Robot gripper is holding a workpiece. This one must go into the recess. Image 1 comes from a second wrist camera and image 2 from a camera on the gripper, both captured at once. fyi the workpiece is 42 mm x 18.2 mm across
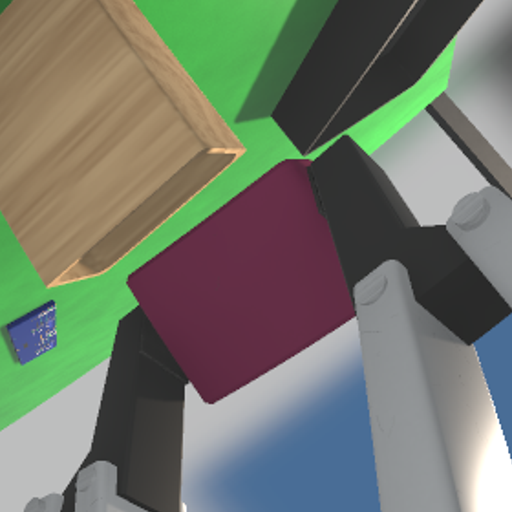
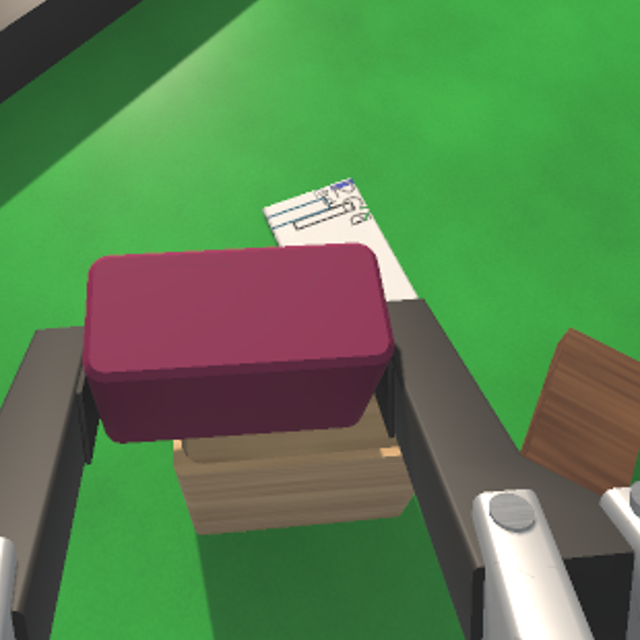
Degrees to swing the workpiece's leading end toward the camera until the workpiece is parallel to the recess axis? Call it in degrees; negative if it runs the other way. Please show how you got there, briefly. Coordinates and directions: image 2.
If it were straight, the workpiece would be seen about 19° from end-on
It's seen about 19° from end-on
Its back end leans 19 - 19 = 0°
So: 0
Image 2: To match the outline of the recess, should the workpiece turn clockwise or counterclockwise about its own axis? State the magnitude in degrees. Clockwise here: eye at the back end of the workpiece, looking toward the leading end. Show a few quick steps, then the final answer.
Across its leading end, its midline runs from [111, 387] to [349, 372]
Matched to the recess, that would run from [111, 387] to [349, 372]
So it's rolled about 0°
So: 0°
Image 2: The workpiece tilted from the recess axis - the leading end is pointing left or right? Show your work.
Leading end at [232, 379]
20 mm back along its center line: [236, 332]
If it were straight, that would be at [228, 333]
The difference has a component of 7.3 px right
At about 6.75 px/mm, that's 7.3 / 6.75 = 1.1 mm
Its back end leans asin(1.1 / 20) = 3° that way, so its leading end points left
So: left
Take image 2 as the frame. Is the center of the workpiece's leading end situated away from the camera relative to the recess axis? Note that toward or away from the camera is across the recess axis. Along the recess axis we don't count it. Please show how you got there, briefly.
Image 2: leading end at [232, 379], recess at [303, 394]
Image 1: leading end at [216, 219], recess at [146, 220]
Let g be the gap along the axis, d the offset away from image 2's camera, and s the offset to the right in image 2
s ≈ -12.4 mm
In image 2 it looks 0.2 mm out along the axis: 0.31 g + 0.94 d + 0.13 s = 0.2
In image 1 it looks 7.6 mm out along the axis: 0.97 g + 0.22 d + 0.08 s = 7.6
Solving: g = 9.1 mm, d = -1.1 mm
So: no
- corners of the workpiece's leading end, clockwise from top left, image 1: [124, 278], [282, 159], [307, 158], [163, 266]
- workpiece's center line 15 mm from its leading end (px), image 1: [259, 283]
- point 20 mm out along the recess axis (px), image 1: [203, 299]
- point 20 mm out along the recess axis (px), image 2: [309, 352]
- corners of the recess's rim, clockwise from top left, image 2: [179, 348], [413, 329], [438, 443], [181, 466]
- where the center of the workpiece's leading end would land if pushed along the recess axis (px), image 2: [233, 397]
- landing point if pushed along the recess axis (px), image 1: [189, 183]
